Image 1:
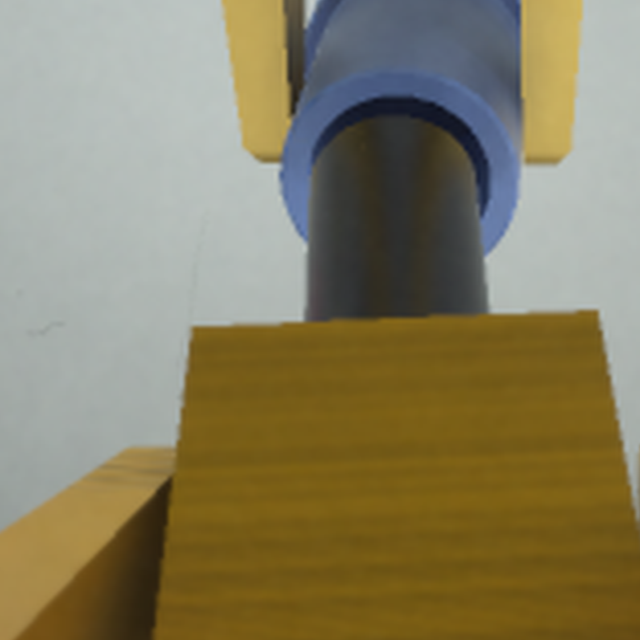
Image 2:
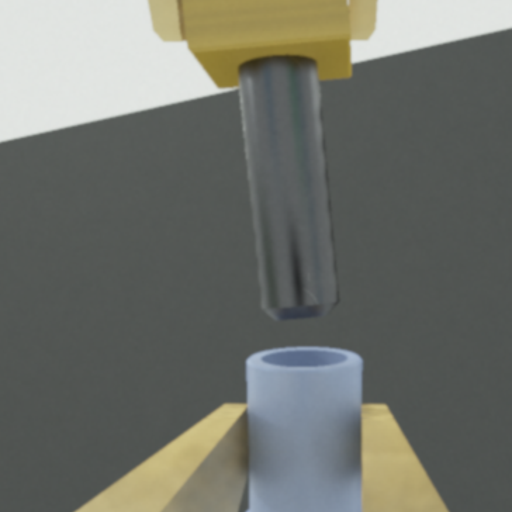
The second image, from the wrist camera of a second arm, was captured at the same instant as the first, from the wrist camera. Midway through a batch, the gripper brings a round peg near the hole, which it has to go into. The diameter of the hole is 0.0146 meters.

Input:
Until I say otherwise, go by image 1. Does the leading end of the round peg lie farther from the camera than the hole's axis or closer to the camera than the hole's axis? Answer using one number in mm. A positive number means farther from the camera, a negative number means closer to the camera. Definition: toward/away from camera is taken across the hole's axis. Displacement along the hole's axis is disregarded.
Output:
-3.2
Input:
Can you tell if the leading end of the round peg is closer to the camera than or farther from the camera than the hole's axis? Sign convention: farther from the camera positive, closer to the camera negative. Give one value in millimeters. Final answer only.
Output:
-3.2
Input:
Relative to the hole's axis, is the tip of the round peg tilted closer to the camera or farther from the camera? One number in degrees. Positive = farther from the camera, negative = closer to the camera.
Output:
-4
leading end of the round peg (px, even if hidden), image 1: (392, 178)
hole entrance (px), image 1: (399, 181)
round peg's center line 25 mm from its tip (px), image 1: (398, 351)
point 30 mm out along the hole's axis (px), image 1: (364, 346)
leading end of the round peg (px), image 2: (301, 317)
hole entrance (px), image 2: (304, 357)
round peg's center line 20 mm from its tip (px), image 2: (289, 192)
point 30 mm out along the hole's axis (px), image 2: (302, 174)
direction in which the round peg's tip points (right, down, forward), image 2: [0.09, 0.99, 0.07]
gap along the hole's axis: 7.4 mm
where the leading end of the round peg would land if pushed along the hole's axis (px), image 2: (302, 361)
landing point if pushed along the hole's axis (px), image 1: (400, 143)
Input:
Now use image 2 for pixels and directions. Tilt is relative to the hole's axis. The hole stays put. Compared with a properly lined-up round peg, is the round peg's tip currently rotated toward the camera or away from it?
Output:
The tip is rotated 6° toward the camera.
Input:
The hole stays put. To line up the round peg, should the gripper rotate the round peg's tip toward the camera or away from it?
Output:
Rotate the tip 6° away from the camera.
